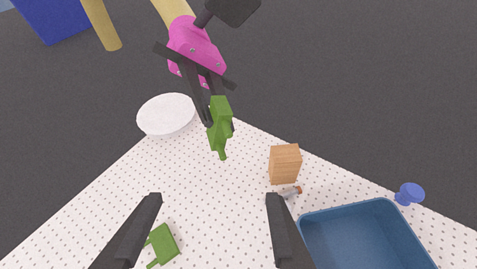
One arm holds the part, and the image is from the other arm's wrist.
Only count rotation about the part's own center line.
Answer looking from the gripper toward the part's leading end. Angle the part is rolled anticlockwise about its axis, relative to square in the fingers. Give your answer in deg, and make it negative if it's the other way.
-26

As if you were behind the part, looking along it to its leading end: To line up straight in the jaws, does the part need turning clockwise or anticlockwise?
Anticlockwise

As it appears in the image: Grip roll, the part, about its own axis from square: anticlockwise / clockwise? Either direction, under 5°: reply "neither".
Anticlockwise

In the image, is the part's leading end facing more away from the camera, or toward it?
Toward
